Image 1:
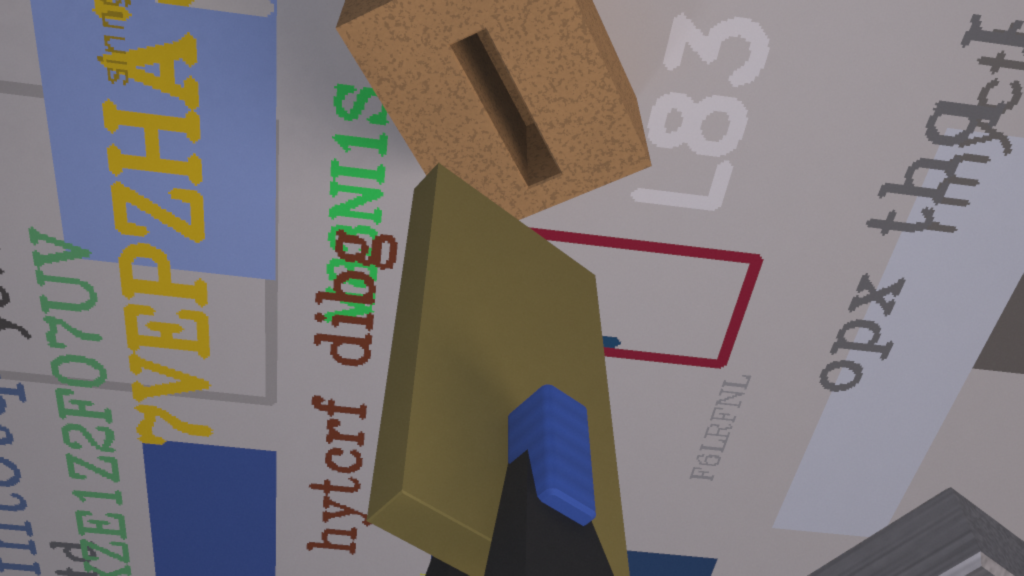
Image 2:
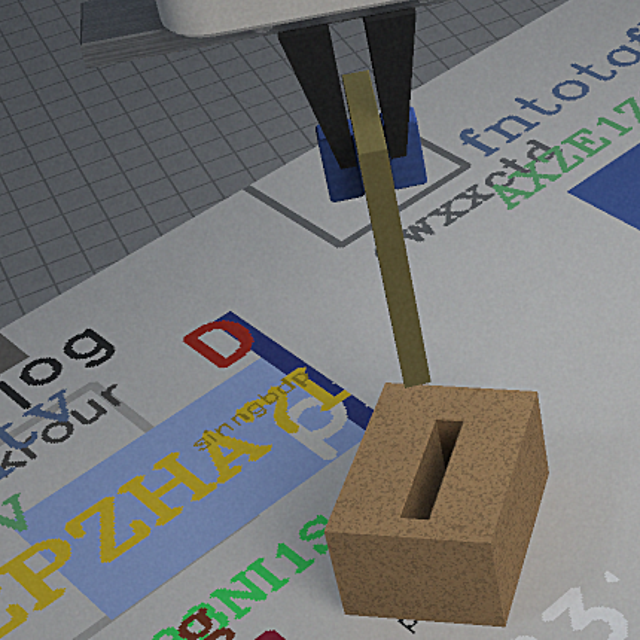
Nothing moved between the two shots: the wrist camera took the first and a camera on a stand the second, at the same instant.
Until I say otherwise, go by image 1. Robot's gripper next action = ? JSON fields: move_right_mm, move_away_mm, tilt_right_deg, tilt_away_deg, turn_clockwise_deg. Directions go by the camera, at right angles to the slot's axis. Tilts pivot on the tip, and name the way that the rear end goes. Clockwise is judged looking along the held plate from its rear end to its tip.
{"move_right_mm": 0.0, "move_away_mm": 0.2, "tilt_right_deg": 0, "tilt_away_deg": 0, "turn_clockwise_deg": 24}
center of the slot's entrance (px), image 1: (507, 112)
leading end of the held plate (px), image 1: (507, 232)
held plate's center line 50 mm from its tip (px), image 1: (506, 450)
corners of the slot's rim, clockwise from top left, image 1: (449, 46), (484, 29), (560, 174), (527, 187)
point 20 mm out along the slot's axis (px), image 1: (507, 162)
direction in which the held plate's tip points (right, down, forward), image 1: [0.00, -0.59, 0.80]
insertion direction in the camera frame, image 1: [0.00, -0.59, 0.80]
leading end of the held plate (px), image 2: (408, 340)
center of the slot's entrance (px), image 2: (432, 467)
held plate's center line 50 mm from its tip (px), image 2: (376, 178)
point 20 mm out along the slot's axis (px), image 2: (421, 411)
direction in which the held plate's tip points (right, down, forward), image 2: [0.05, 0.83, 0.56]
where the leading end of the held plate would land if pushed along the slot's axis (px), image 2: (432, 466)
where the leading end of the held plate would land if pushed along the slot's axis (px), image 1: (507, 111)
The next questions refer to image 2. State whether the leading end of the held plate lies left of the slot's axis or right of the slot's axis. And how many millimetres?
right, 0.2 mm
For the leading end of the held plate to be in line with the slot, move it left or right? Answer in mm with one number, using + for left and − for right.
+0.2
